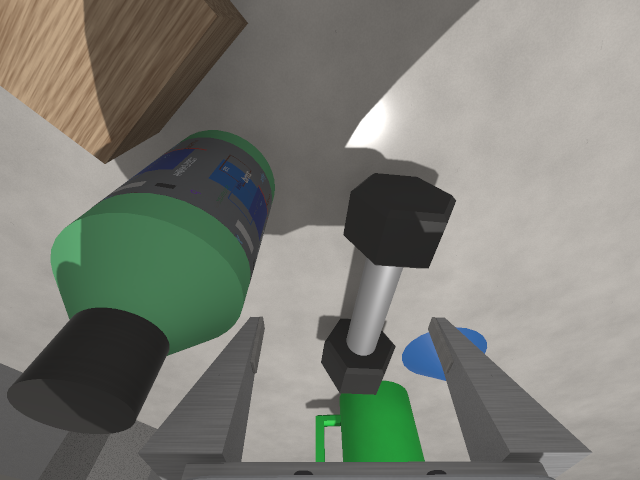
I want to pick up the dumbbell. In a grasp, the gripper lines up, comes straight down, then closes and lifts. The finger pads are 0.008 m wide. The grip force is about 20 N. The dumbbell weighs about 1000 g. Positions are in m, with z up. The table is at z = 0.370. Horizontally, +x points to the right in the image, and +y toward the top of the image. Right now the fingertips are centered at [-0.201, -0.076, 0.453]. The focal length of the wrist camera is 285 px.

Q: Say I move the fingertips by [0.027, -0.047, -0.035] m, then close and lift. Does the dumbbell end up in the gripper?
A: No.

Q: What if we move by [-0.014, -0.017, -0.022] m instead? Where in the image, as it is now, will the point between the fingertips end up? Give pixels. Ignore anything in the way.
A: [317, 309]

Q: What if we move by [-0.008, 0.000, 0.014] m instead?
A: [329, 349]
